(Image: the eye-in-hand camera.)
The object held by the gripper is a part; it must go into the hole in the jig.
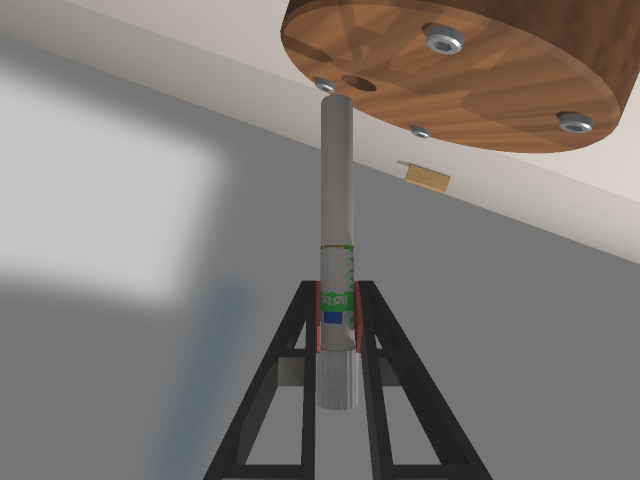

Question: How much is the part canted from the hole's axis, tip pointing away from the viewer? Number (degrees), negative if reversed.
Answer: 10

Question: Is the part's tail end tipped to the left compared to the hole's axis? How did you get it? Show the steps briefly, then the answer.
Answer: Tip at (336, 100)
50 mm back along its center line: (337, 289)
If it were straight, that would be at (276, 275)
The difference has a component of 60.0 px to the right
At about 3.74 px/mm, that's 60.0 / 3.74 = 16.0 mm
Its tail end leans asin(16.0 / 50) = 19° that way, so its tip points to the left
=> no

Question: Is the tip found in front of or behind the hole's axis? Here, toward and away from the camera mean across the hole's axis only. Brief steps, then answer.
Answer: Tip at (336, 100), hole at (358, 83)
Gap along the axis ≈ 9.4 mm
Pushed straight in, it lands at (348, 65)
Its miss has a component of 12.9 px toward the viewer
Scale that way ≈ 1.18 px/mm
Offset = 12.9 / 1.18 = 10.9 mm
=> in front

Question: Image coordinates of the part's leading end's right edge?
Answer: (350, 100)

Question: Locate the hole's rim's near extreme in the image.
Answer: (361, 77)

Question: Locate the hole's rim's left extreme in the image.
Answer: (341, 77)

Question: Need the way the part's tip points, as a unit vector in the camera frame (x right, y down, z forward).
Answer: [0.00, -1.00, 0.07]

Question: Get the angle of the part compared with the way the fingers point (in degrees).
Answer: 49

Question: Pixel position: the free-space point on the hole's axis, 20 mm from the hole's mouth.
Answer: (336, 149)

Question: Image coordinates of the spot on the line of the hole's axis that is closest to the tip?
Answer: (348, 114)
